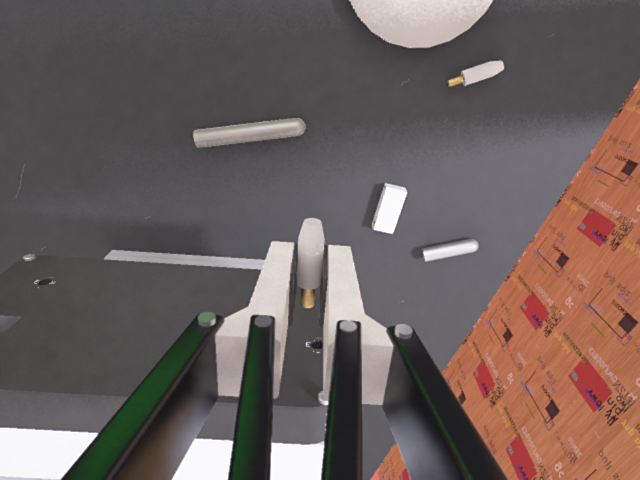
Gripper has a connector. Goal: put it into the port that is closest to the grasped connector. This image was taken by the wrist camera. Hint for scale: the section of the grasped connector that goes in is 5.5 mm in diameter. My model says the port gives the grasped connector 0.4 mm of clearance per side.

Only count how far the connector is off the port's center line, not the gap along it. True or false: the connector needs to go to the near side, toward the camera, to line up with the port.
False
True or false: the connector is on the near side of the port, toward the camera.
True
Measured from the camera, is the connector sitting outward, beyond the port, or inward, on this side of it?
Inward
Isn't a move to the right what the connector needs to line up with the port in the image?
Yes
